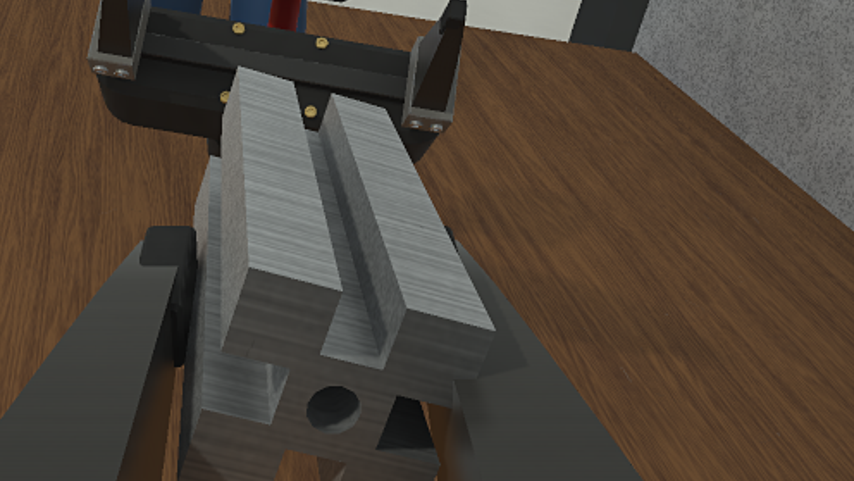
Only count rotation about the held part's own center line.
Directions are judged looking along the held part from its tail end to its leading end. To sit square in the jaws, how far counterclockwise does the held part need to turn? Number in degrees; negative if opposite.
18
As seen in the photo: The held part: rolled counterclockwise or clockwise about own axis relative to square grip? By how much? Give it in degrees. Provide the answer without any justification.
Clockwise, 18°
